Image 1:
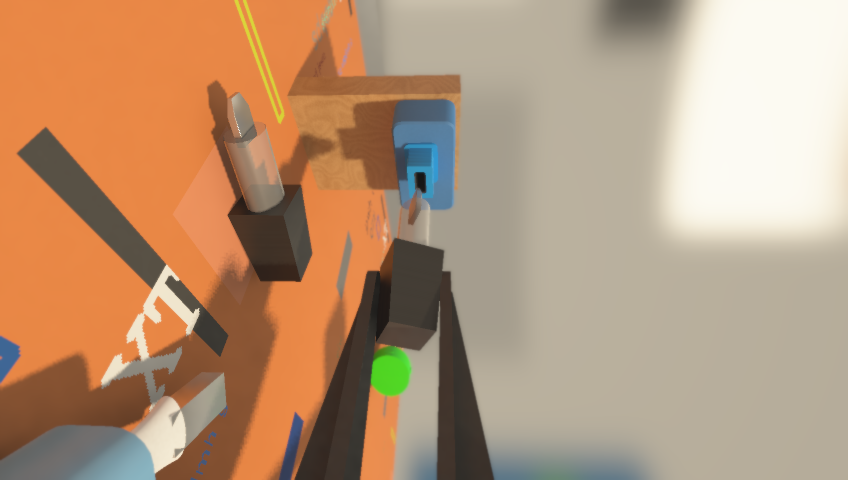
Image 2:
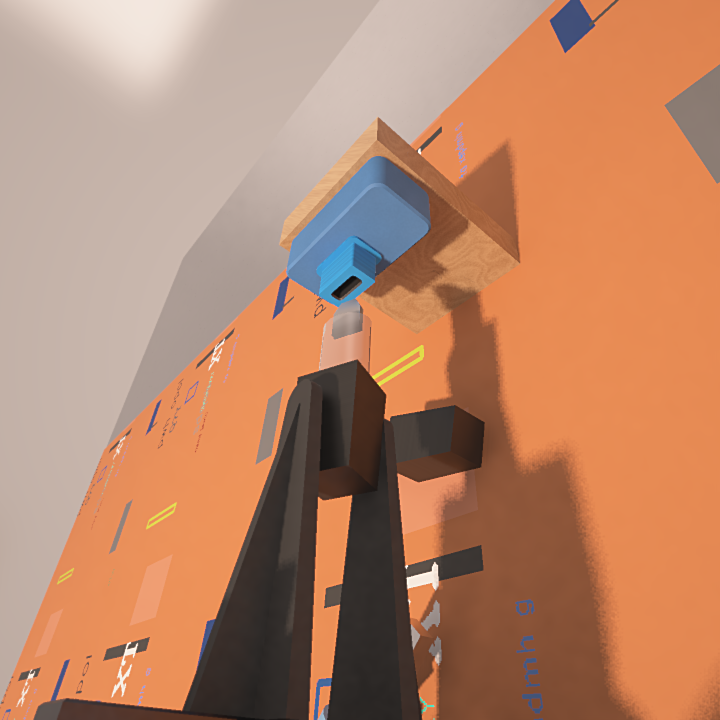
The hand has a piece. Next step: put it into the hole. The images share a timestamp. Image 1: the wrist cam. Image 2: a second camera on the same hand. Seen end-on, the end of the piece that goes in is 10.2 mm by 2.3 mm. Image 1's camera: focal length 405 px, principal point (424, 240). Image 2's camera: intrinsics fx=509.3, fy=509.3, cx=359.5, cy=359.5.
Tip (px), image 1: (416, 192)
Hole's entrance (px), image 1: (420, 183)
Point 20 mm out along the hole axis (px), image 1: (418, 217)
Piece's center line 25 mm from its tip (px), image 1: (412, 237)
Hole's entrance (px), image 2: (346, 288)
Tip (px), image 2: (349, 302)
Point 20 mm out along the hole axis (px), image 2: (342, 331)
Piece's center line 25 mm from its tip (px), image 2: (344, 359)
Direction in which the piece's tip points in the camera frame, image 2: [0.04, -0.78, 0.63]
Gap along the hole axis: 5.7 mm
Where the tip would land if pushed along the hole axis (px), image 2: (350, 290)
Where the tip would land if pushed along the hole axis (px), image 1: (416, 183)
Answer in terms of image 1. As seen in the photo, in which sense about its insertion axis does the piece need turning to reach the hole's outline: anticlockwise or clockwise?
anticlockwise
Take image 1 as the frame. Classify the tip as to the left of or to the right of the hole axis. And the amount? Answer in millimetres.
1.5 mm left
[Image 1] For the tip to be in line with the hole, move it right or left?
Right
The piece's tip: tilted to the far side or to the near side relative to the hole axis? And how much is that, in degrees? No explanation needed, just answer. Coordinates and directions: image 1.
0 degrees
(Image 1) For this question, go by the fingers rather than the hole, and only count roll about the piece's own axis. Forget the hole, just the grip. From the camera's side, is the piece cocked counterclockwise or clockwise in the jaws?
clockwise
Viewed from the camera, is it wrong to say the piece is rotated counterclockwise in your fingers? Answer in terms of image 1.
Yes
